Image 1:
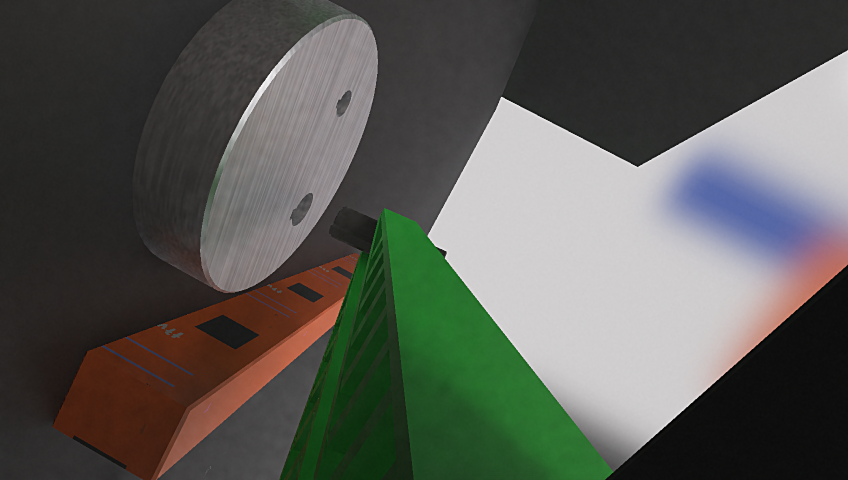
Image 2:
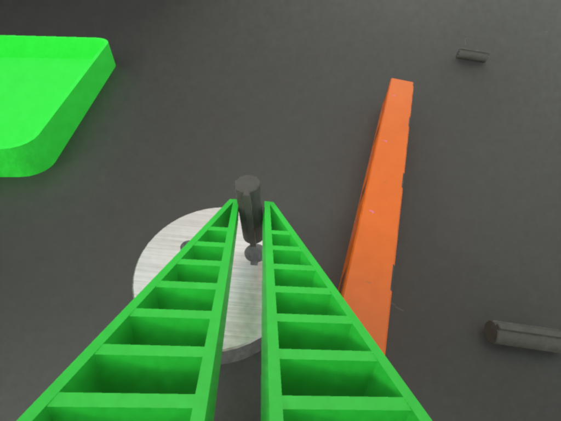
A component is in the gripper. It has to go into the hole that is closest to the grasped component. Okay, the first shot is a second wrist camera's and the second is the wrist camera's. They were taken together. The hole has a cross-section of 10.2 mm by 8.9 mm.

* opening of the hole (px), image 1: [302, 209]
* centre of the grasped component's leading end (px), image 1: [338, 221]
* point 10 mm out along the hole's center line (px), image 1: [339, 229]
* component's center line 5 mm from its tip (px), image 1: [357, 230]
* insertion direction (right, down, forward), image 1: [-0.88, -0.47, 0.04]
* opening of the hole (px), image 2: [255, 252]
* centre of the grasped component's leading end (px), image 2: [253, 235]
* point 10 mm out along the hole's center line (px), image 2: [255, 237]
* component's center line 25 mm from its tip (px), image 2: [247, 186]
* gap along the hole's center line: 8.6 mm
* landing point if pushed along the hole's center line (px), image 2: [253, 249]
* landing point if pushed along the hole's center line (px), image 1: [307, 204]
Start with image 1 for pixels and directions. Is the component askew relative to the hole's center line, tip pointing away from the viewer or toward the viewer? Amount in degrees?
away, 2°
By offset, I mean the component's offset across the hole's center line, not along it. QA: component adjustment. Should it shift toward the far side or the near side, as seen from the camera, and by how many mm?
Near side, 1.2 mm
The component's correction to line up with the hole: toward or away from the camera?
Toward
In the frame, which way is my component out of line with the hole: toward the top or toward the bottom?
top
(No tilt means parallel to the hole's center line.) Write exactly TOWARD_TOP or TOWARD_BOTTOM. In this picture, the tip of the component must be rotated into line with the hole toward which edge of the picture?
TOWARD_TOP
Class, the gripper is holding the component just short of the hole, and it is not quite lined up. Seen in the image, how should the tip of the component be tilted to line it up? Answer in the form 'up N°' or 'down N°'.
up 4°
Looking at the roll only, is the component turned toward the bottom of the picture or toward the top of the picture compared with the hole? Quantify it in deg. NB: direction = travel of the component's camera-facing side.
down, 5°
